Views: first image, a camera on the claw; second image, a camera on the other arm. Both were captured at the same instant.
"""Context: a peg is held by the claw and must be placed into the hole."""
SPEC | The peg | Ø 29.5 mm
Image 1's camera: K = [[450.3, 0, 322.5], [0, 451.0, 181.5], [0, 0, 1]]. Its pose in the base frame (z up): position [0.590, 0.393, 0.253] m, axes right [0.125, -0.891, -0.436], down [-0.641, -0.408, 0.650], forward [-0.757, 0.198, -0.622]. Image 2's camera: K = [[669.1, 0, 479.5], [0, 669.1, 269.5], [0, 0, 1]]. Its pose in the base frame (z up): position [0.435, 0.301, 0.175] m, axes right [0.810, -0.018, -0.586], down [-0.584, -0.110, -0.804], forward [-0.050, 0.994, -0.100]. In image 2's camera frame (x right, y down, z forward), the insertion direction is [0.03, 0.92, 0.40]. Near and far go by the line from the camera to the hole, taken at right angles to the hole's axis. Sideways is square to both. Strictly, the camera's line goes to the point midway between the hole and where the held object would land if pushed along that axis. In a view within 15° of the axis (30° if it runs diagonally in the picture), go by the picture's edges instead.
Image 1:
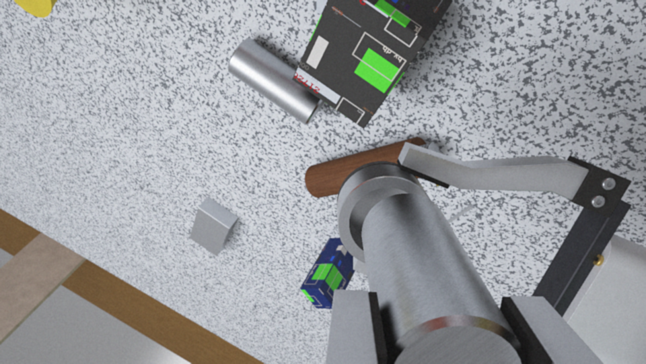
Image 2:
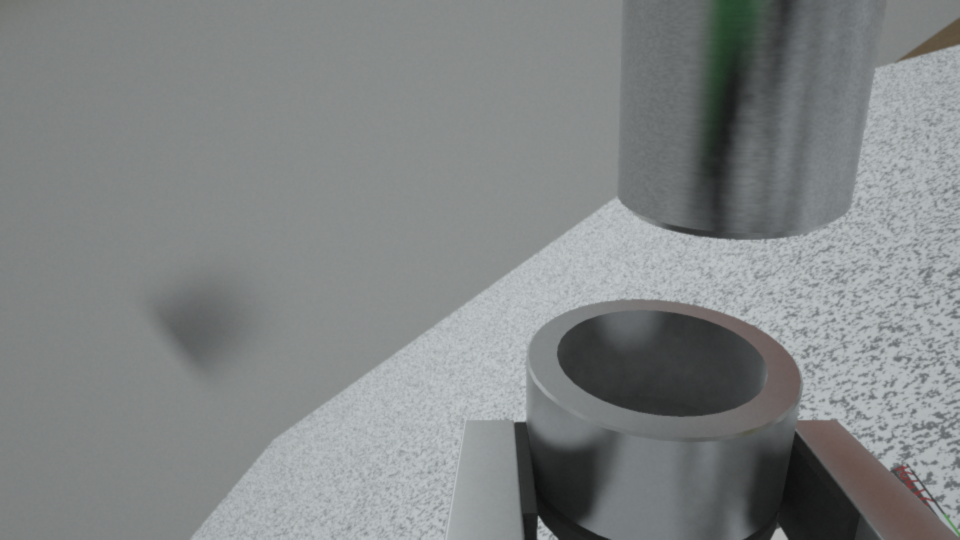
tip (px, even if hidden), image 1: (403, 231)
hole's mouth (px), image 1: (386, 223)
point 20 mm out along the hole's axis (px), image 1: (393, 244)
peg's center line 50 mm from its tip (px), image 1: (434, 319)
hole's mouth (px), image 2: (658, 356)
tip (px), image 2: (727, 203)
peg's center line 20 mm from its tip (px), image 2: (741, 50)
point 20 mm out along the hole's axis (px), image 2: (669, 231)
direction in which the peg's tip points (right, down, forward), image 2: [0.06, 0.91, 0.41]
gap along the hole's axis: 24 mm
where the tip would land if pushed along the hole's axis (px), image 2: (708, 355)
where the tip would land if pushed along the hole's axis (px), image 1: (394, 207)

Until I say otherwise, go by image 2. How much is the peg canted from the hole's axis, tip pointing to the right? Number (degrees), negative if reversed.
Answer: 2

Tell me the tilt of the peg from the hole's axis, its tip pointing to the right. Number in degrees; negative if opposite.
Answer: 2

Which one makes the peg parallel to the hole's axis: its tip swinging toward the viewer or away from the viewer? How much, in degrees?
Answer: toward, 1 degree

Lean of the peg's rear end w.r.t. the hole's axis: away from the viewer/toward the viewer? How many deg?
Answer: toward, 1 degree

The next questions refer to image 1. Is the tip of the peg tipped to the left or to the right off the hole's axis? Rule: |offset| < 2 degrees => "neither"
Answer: neither
